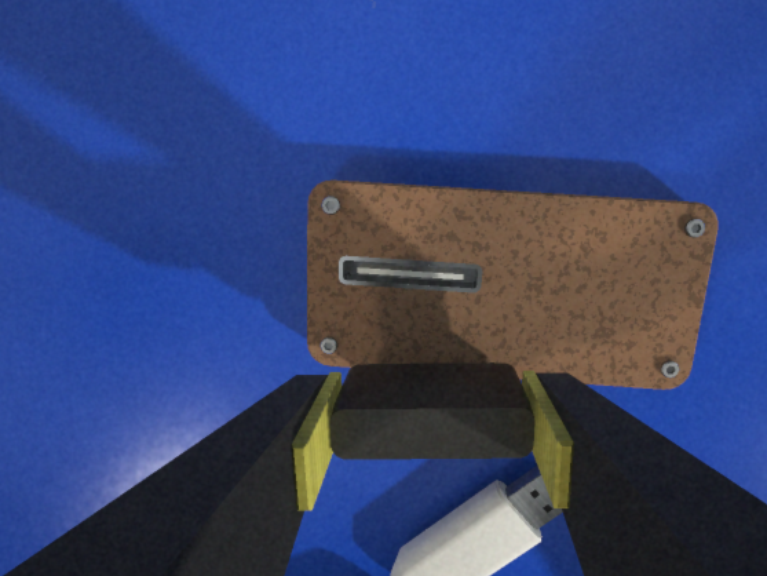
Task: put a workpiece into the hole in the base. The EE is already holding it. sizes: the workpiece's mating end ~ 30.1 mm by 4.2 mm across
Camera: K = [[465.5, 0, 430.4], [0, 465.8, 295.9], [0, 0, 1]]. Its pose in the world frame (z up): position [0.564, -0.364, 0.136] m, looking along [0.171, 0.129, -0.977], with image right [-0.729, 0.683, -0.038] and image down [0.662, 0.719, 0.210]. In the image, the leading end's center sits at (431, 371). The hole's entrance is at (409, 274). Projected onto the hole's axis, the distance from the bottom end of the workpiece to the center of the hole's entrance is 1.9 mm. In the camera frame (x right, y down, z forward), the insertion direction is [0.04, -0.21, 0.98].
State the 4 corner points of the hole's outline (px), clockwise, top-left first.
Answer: (343, 260), (478, 268), (476, 288), (342, 279)

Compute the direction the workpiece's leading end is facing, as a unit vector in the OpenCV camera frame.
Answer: [0.00, -0.23, 0.97]

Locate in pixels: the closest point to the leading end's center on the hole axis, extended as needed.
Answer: (409, 275)

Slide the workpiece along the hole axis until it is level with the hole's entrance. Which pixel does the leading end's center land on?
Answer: (432, 368)

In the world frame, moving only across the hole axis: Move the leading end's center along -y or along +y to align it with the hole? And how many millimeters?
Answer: -y, 19.7 mm

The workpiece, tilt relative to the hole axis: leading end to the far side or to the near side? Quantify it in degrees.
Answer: Near side, 0.9 deg

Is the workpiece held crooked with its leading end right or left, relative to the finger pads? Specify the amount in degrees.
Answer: 0.0 deg

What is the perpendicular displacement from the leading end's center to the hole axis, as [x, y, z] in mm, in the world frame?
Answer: [-11.6, -19.7, 0.0]

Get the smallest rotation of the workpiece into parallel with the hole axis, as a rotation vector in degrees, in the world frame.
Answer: [3, 1, 0]

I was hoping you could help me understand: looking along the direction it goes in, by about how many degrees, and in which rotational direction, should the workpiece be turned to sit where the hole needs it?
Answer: 3.9° clockwise

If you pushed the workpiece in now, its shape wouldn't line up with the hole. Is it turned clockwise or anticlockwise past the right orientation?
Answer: It's turned anticlockwise past it.

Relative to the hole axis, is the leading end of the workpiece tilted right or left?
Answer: Left

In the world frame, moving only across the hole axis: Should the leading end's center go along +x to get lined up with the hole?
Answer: No

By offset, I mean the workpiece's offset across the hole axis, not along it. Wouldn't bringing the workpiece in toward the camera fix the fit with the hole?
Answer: Yes

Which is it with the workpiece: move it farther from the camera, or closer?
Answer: Move it closer to the camera, 20.8 mm.
